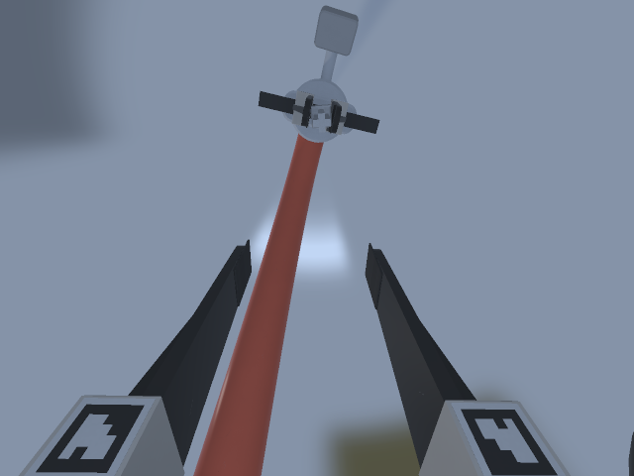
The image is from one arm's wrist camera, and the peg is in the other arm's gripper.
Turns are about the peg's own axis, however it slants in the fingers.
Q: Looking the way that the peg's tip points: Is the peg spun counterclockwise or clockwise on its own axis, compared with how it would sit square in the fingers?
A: Clockwise
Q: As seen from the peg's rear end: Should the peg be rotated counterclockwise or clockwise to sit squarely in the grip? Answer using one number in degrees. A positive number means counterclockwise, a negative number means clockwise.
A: 16
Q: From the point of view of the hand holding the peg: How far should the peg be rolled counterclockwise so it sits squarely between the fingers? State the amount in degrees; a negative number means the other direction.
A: 16
